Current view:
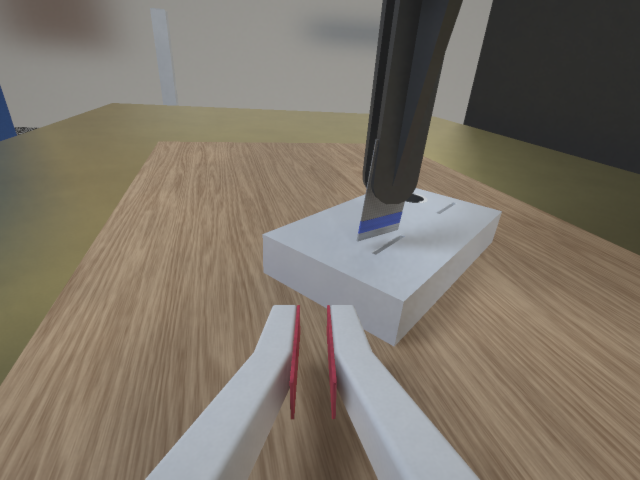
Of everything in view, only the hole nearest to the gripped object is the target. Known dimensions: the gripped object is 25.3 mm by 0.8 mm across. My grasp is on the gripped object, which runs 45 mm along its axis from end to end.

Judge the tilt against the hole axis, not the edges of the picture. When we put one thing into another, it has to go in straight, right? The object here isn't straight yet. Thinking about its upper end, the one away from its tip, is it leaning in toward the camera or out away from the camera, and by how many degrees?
In toward the camera, 4 degrees.
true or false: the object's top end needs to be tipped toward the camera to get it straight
false
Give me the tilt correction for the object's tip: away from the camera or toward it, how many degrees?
Toward the camera, 4°
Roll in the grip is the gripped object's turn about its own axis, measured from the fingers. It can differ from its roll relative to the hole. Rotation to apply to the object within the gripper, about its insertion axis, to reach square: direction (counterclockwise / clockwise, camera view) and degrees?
clockwise, 21°
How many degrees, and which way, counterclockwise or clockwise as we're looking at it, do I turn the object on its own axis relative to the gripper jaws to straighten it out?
21 degrees clockwise
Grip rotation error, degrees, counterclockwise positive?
+21°
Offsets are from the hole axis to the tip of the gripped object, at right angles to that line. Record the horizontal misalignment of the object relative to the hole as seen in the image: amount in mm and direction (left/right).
5.6 mm left
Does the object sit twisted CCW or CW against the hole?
It sits twisted 15° CW.
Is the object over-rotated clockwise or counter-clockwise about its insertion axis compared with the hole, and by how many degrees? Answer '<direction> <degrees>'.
clockwise 15
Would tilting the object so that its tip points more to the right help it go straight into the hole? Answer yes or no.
yes
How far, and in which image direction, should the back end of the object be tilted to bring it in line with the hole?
3° to the left
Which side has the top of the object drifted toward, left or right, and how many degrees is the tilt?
Right, 3°
